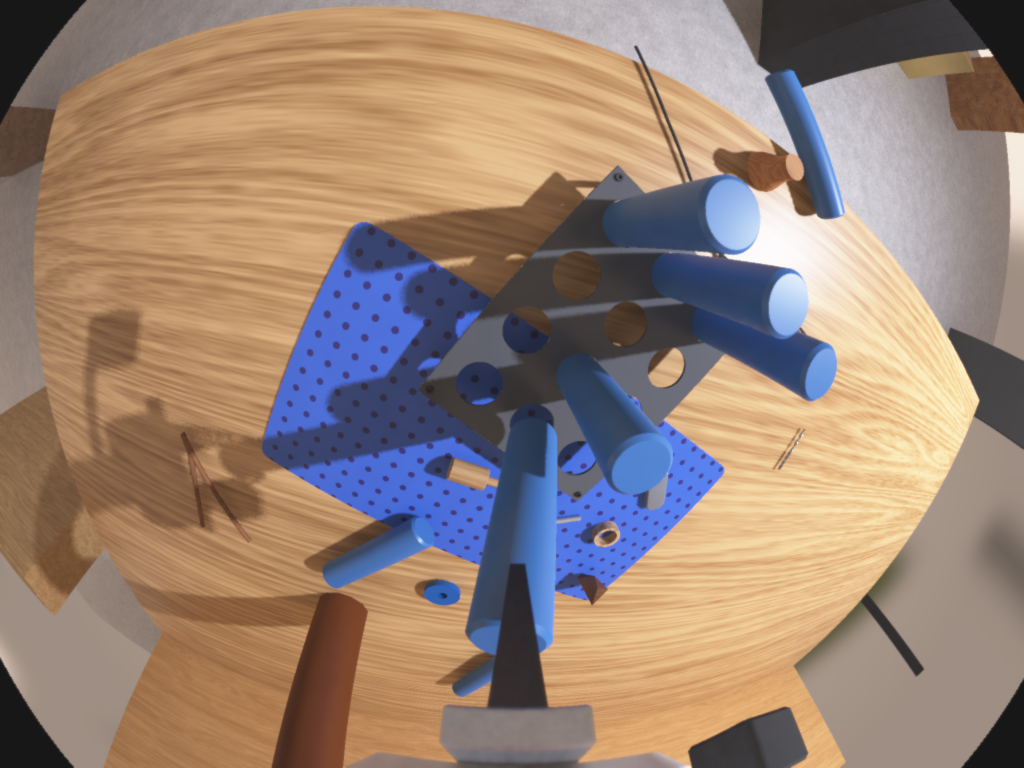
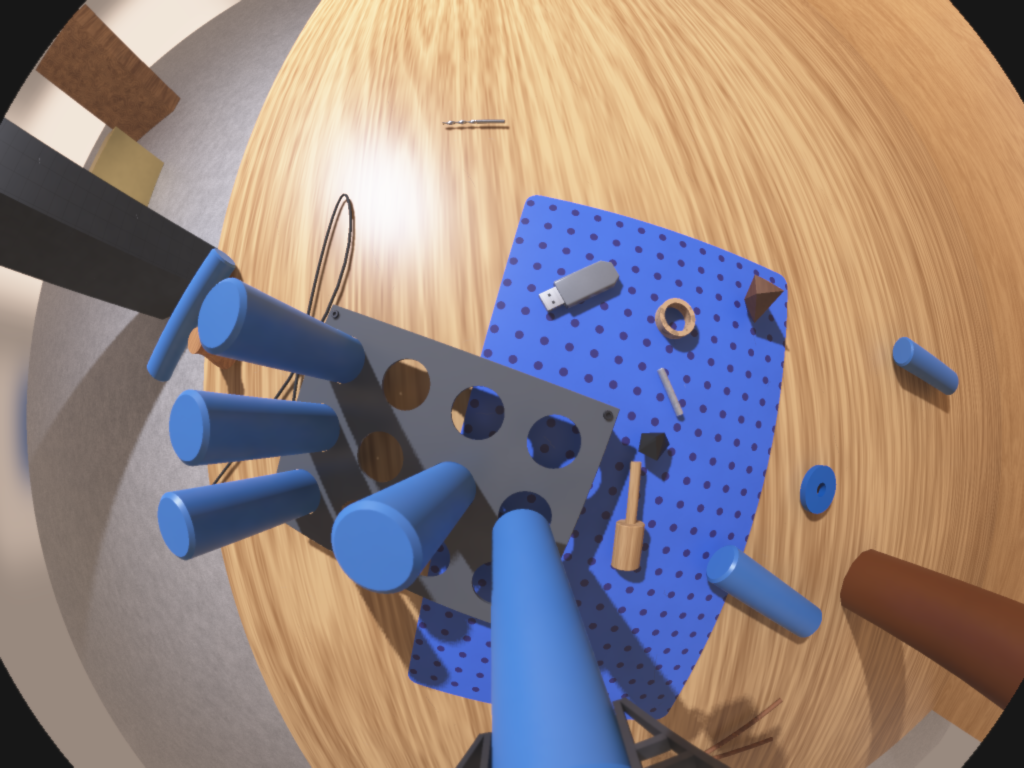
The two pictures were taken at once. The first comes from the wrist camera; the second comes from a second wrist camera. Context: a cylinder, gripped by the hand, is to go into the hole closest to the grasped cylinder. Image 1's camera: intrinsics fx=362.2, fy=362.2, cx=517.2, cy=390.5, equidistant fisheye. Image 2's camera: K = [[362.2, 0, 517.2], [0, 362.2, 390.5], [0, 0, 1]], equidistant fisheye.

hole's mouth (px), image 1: [532, 424]
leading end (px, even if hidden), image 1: [532, 437]
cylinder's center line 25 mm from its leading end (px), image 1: [530, 462]
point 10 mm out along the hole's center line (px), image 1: [534, 431]
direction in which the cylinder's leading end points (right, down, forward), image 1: [0.09, -0.41, 0.91]
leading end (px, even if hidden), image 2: [521, 534]
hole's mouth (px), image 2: [525, 517]
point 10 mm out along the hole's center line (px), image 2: [524, 522]
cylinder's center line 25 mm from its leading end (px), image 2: [525, 560]
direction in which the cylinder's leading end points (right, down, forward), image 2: [-0.06, -0.08, 1.00]
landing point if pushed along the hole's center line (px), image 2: [522, 522]
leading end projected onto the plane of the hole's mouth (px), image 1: [528, 421]

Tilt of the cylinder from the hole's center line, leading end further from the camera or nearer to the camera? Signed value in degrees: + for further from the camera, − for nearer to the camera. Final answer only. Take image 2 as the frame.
-8.8

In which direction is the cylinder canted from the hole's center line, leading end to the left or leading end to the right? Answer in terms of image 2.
left

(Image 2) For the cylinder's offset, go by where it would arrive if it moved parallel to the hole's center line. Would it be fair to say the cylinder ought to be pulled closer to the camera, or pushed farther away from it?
pulled

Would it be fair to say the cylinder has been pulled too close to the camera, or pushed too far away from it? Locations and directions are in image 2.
pushed

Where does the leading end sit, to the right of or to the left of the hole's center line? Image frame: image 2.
left

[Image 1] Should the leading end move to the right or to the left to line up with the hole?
right

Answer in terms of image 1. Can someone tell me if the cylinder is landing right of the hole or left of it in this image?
It's landing left of it.
